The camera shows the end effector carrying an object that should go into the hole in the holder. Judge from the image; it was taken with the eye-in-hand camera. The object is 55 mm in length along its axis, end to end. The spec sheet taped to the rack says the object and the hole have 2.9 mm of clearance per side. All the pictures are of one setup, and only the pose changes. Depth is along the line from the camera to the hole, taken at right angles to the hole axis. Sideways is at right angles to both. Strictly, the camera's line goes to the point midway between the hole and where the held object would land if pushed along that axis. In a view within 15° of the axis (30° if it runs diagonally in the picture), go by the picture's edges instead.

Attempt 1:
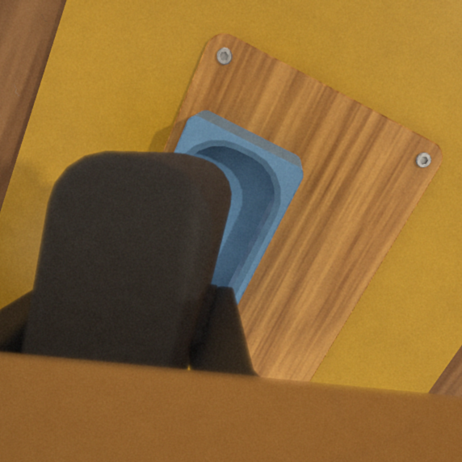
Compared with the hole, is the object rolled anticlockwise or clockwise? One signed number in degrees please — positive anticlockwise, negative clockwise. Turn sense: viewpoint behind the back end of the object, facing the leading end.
11
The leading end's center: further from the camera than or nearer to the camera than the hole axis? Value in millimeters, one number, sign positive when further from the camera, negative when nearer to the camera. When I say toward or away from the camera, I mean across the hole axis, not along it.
-2.6
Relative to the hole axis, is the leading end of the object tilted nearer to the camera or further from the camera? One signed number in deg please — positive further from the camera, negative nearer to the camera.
8
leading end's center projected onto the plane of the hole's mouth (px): [189, 227]
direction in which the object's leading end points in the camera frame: [-0.01, -0.24, 0.97]
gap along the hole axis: 27.6 mm

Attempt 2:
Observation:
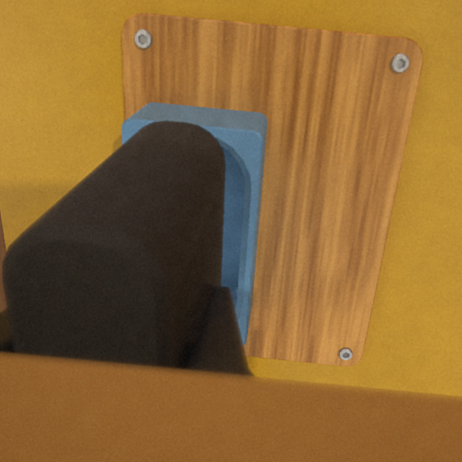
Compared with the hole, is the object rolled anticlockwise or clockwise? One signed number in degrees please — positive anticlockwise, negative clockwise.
1
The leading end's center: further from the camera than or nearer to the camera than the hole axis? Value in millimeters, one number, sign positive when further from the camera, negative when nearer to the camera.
-10.0
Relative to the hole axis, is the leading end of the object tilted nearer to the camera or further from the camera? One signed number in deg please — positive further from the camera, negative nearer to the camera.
0
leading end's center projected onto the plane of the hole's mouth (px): [191, 204]
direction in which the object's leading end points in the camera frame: [0.07, -0.48, 0.88]
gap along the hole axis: 16.3 mm

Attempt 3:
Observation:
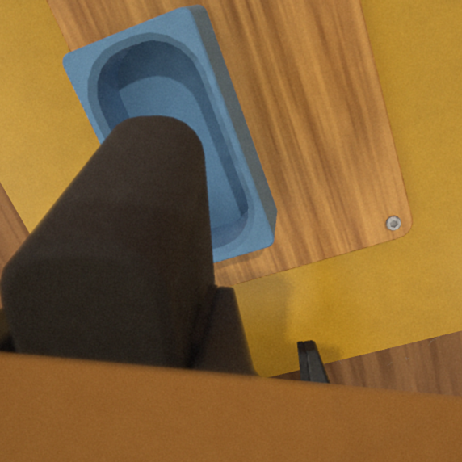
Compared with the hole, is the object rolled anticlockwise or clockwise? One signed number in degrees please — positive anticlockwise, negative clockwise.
-18
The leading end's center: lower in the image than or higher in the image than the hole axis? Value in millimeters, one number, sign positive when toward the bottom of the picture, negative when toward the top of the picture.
7.9
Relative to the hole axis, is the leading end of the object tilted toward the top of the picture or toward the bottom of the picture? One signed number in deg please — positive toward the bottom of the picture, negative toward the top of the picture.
-3
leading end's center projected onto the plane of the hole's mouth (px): [185, 190]
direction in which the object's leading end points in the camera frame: [-0.01, -0.52, 0.85]
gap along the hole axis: 22.6 mm

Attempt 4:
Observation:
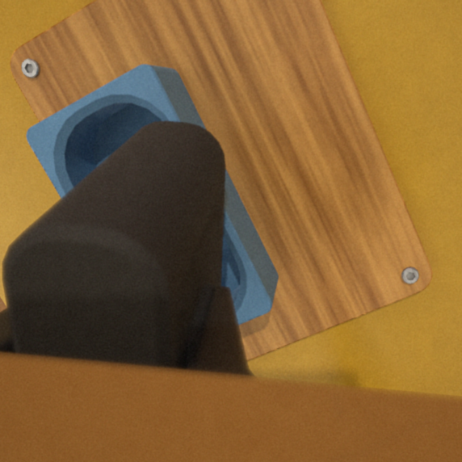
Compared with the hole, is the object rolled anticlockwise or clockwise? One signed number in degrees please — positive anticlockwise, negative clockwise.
-31
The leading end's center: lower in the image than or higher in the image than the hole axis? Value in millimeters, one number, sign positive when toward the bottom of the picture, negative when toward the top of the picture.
0.4
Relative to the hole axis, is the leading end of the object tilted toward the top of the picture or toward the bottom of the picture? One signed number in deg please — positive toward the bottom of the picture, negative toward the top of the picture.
-9
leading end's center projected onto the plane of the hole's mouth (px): [182, 226]
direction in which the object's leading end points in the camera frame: [0.07, -0.48, 0.88]
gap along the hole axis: 3.5 mm

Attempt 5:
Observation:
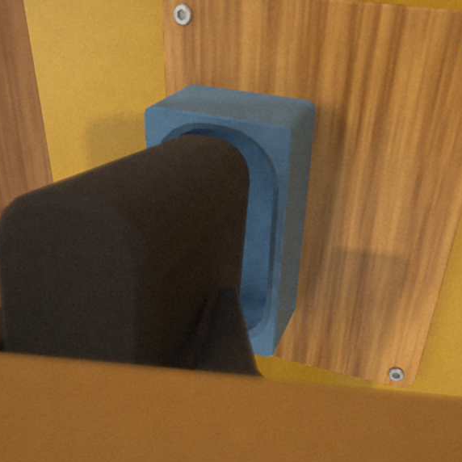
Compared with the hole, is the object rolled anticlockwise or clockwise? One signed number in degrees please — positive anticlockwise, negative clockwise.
0
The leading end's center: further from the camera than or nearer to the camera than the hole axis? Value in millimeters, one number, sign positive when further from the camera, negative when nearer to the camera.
-2.9
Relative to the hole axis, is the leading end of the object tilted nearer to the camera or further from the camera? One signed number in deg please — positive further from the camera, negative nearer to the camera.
12
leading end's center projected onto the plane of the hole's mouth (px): [213, 230]
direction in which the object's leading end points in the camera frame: [0.19, -0.37, 0.91]
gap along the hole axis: 7.2 mm

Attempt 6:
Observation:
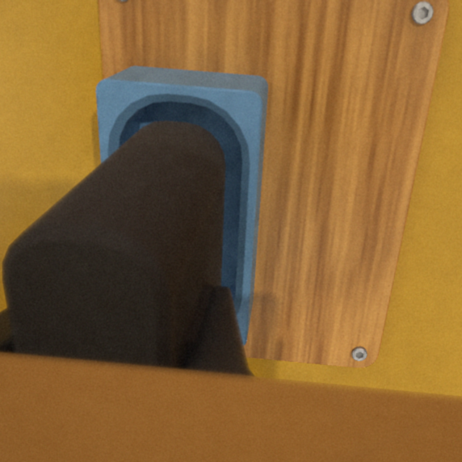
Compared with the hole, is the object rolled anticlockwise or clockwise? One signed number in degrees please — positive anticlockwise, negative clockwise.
0
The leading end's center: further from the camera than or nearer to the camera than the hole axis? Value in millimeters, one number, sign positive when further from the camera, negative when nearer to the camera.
0.0
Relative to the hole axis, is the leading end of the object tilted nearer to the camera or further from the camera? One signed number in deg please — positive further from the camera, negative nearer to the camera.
0
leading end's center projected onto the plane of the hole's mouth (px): [178, 229]
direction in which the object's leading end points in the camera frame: [0.07, -0.48, 0.88]
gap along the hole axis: 0.5 mm

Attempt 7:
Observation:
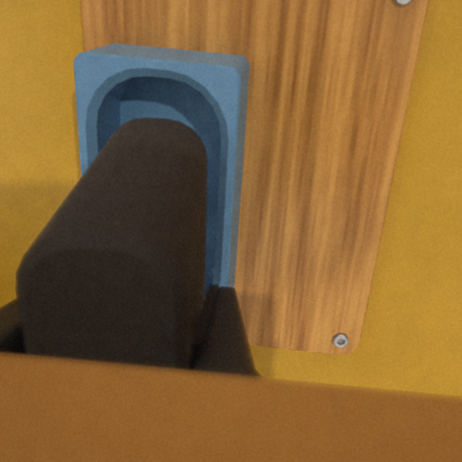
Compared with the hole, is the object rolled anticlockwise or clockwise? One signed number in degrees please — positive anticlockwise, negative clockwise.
1
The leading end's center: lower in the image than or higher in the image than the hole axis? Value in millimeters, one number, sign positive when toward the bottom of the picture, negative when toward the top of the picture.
3.6
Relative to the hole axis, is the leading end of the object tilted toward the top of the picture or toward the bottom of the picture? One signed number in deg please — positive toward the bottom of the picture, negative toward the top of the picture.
-2
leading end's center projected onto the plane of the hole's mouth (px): [162, 223]
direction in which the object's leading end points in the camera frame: [-0.04, -0.50, 0.86]
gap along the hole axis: 1.8 mm
